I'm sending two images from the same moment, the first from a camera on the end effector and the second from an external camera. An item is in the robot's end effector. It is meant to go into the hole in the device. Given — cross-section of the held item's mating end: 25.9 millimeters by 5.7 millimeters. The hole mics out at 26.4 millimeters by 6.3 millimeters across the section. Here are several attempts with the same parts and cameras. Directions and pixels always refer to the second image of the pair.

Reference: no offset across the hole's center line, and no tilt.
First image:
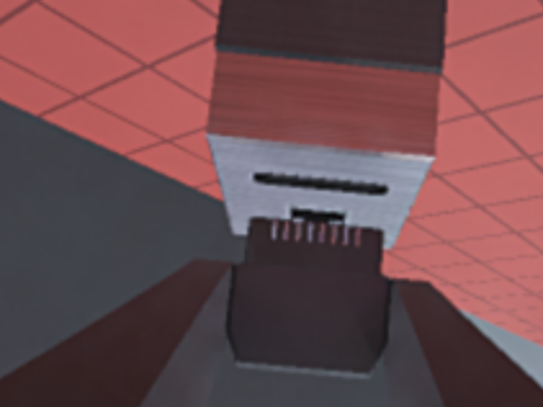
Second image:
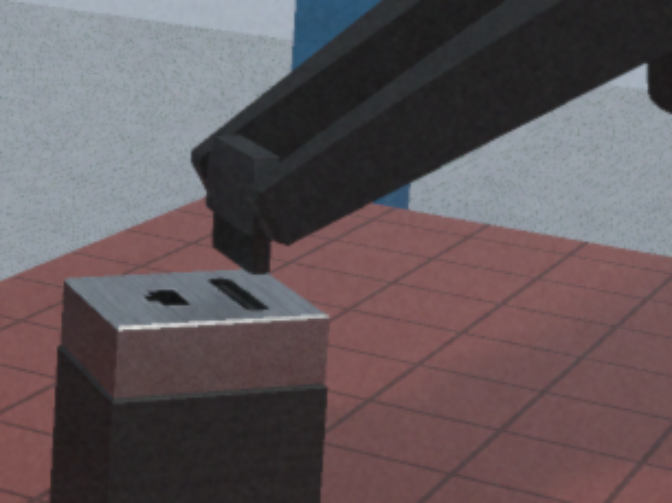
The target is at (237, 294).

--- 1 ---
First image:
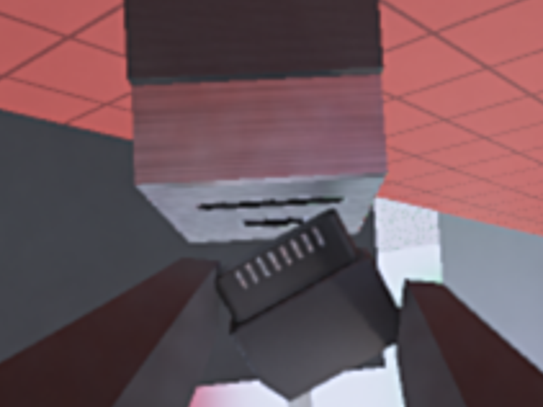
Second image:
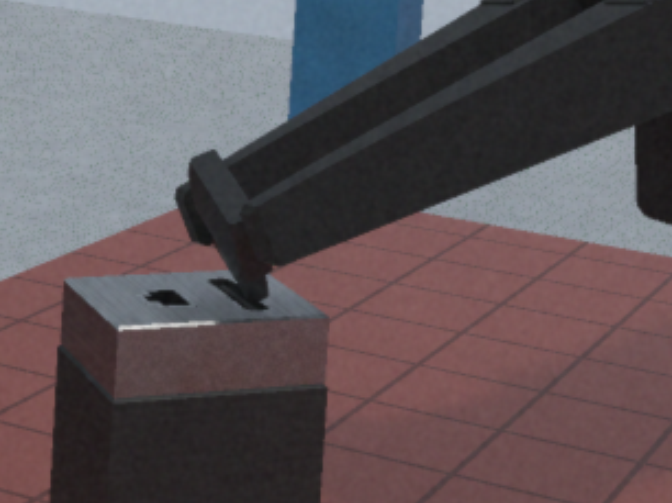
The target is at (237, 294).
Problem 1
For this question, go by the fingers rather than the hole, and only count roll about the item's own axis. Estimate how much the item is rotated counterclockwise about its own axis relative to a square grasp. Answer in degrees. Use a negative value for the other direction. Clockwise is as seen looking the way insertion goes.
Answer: -10.9
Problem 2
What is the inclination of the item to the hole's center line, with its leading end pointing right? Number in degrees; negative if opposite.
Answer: 10.6
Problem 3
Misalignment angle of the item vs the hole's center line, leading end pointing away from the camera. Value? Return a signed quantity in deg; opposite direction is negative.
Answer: 33.5
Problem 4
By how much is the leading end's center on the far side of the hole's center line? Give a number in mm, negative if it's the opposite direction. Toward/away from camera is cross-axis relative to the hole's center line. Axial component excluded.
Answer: 0.1
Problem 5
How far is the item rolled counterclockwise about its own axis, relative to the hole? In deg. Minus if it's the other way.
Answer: 0.0

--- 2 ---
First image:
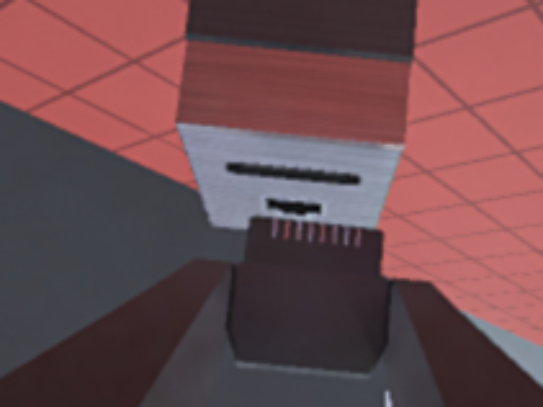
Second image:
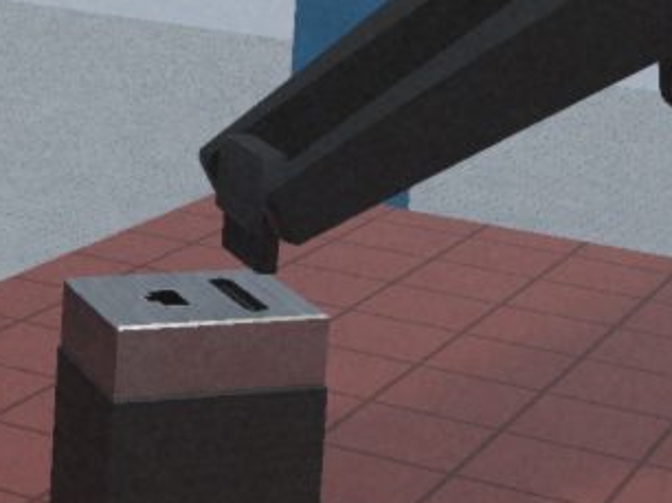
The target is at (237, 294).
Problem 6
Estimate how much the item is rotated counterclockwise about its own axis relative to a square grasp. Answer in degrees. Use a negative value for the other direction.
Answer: -2.2
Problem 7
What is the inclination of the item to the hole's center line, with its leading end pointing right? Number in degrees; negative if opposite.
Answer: 0.0
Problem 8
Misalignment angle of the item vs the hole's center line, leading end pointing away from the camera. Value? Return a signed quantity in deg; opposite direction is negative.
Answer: 0.0
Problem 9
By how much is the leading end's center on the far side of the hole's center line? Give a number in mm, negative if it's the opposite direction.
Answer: -5.0
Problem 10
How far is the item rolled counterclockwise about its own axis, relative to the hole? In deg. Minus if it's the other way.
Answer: -2.2

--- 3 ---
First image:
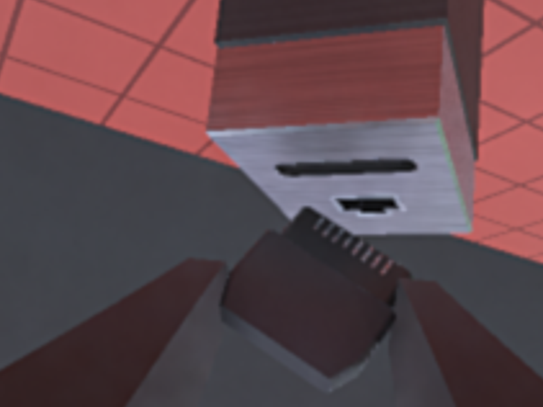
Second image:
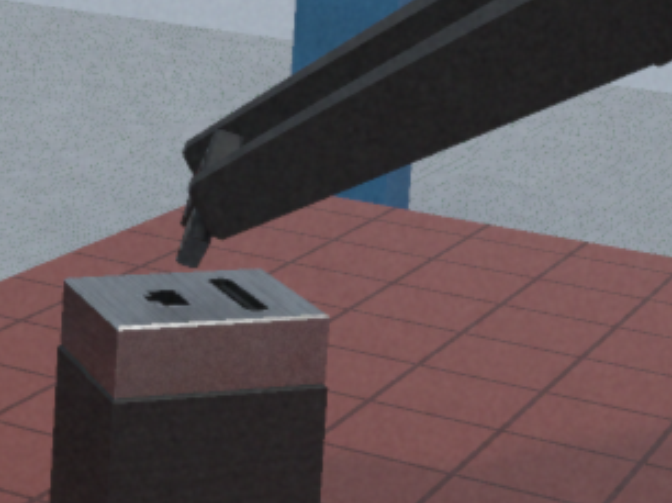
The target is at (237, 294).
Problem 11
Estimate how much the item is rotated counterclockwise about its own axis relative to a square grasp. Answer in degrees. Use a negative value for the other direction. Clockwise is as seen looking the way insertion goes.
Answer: -4.4
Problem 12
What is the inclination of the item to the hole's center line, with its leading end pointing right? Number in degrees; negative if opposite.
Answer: -12.2
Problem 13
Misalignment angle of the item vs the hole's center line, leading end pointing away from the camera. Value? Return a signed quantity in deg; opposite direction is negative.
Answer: -31.5
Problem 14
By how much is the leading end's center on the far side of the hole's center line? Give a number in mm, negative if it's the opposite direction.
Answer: -4.8
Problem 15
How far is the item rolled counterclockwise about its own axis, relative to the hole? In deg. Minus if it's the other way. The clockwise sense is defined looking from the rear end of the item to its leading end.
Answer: -19.5

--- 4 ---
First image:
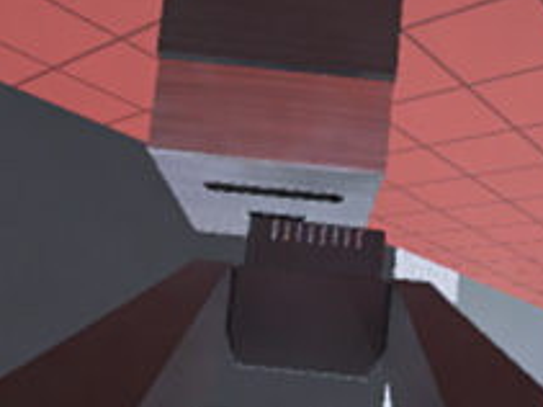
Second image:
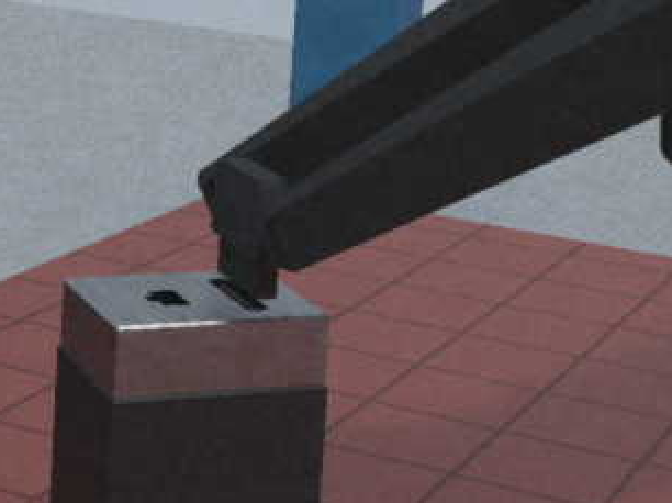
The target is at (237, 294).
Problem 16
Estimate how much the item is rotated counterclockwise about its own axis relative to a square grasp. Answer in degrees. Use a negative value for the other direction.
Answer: 0.0
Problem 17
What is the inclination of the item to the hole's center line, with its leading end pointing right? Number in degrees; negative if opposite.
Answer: 0.4
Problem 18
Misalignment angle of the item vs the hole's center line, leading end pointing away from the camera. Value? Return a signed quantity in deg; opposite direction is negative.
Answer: -0.7
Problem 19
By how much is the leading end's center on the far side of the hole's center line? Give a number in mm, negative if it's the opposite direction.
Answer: -8.8
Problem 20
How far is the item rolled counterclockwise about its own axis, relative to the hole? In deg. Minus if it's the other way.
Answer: 0.0

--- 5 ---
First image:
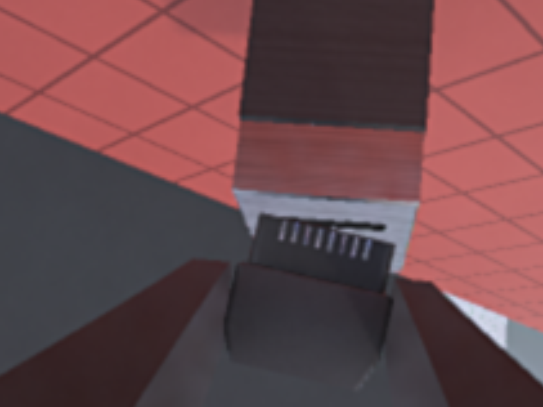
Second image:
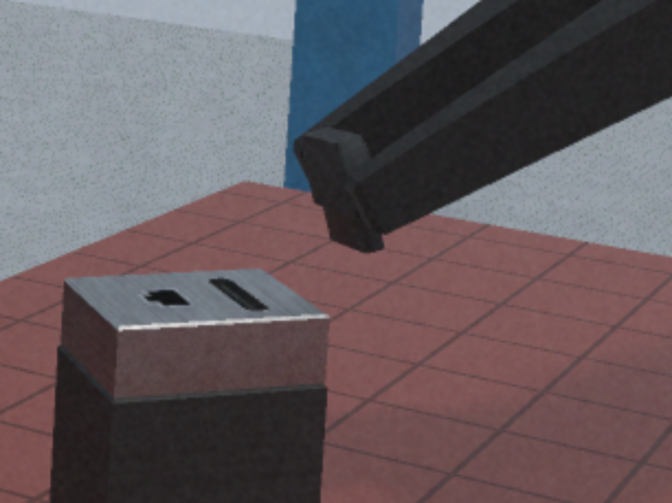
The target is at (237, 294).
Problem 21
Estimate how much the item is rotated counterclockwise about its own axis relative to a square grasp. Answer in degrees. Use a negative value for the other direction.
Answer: 1.0
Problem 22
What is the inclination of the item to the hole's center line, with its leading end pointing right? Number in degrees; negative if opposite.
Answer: 16.8
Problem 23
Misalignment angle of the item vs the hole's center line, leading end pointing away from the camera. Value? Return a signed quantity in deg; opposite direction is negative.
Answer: -1.7
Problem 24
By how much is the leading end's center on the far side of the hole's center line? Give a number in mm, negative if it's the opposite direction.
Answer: 11.8
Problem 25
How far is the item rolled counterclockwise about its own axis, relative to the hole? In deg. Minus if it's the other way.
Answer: -4.5
